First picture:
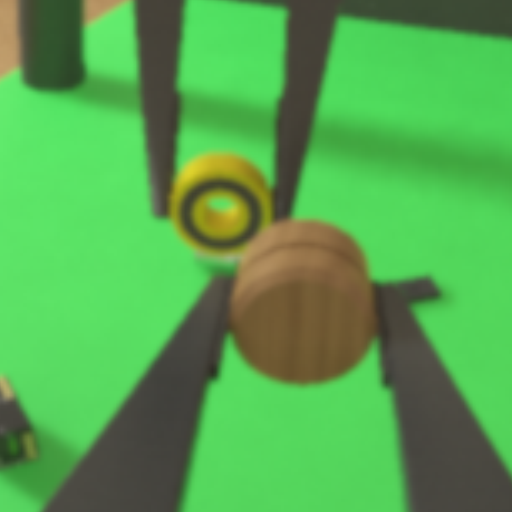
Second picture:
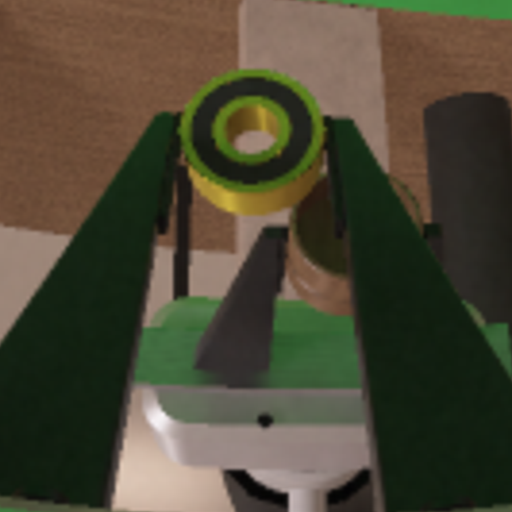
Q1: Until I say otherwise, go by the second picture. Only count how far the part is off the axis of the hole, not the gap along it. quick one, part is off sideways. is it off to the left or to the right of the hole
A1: to the left

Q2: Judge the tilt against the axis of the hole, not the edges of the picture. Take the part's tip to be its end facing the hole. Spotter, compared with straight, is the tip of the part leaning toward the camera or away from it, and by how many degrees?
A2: Away from the camera, 5°
